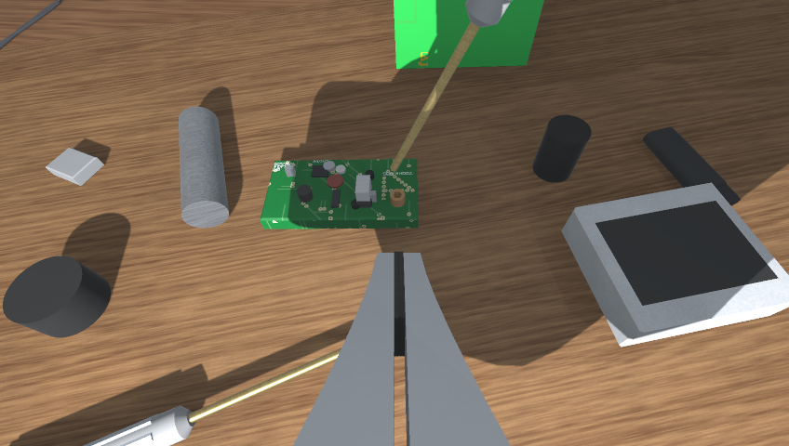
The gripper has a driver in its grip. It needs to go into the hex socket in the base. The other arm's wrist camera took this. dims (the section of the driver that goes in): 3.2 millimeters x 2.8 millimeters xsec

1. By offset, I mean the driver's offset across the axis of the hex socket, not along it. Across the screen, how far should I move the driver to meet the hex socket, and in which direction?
1.1 mm to the right
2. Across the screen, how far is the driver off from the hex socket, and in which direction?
1.1 mm to the left
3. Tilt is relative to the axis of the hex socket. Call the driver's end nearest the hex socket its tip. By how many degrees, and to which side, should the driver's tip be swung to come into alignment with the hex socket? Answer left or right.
23 degrees, right
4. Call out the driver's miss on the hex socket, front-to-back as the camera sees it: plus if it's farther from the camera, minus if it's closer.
+6.5 mm
